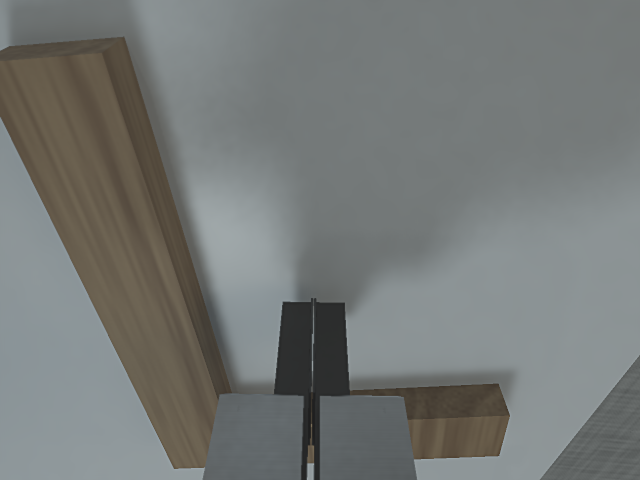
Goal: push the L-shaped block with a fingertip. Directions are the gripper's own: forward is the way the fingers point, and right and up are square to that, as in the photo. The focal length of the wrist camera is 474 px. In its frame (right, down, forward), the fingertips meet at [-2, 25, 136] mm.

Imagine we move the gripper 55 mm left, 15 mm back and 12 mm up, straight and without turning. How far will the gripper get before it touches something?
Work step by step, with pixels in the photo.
Path of the gripper's tip: [313, 325] to [91, 332]
Height above the table: 8 mm to 23 mm
Nothing is in the way.
Answer: All the way

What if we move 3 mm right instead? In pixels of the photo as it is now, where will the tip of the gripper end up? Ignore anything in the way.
[322, 325]

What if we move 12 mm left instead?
[271, 324]

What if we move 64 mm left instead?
[90, 321]
